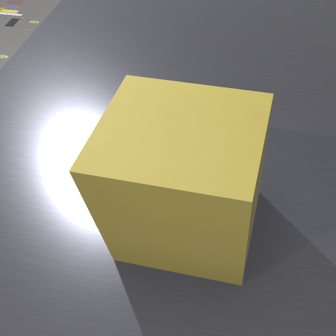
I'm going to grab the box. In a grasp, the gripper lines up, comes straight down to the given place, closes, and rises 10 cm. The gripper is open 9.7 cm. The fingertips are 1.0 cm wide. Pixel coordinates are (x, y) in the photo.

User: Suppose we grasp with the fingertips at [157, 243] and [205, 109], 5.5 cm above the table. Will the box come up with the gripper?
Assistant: Yes.
